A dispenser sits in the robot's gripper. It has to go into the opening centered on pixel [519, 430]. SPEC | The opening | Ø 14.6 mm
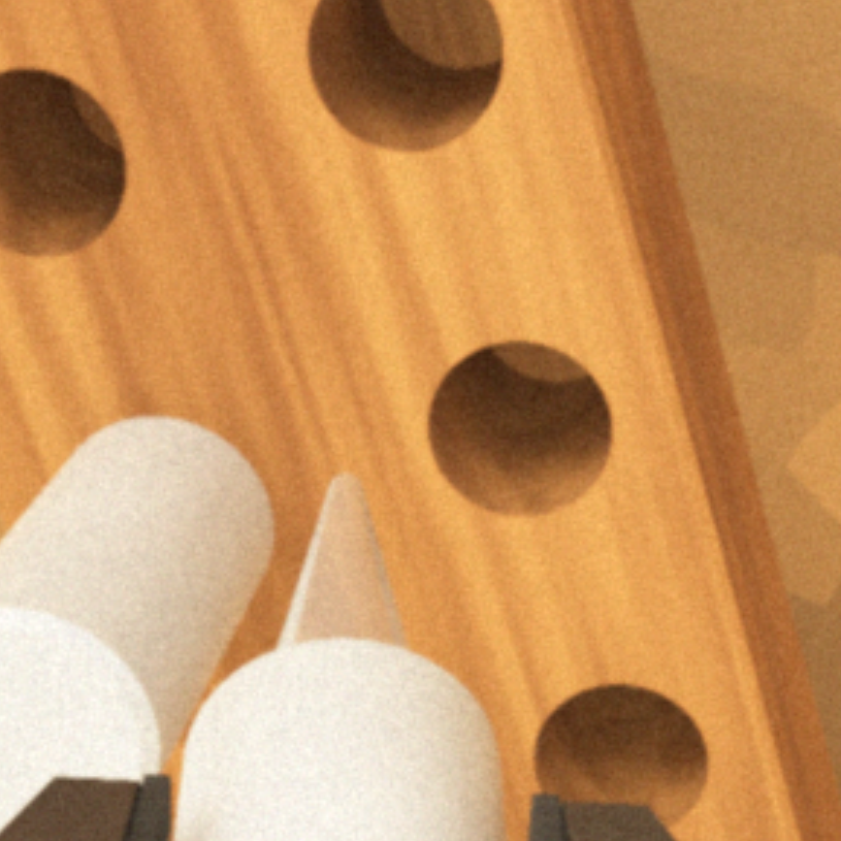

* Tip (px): (346,487)
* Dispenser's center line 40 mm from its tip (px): (341,816)
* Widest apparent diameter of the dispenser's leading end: 32 px
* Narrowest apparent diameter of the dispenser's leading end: 28 px
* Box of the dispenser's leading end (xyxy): [330, 473, 361, 501]
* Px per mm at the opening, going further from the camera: 12.1
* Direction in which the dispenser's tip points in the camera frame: [-0.01, -0.52, 0.86]
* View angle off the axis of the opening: 20 degrees
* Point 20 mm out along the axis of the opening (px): (492,525)
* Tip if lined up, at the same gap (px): (498,504)
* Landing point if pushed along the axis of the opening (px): (379,415)
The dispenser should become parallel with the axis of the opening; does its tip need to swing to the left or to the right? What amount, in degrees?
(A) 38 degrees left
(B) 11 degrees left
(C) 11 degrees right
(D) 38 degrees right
C
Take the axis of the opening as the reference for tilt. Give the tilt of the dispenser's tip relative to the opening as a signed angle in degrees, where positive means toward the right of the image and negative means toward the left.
-11°
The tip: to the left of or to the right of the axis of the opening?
Left
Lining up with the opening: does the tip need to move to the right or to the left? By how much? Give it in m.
Right, 0.0107 m
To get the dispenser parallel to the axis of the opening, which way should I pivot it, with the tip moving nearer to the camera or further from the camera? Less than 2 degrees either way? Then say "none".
Further
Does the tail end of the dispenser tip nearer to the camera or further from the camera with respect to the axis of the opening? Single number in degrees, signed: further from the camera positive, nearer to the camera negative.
+3
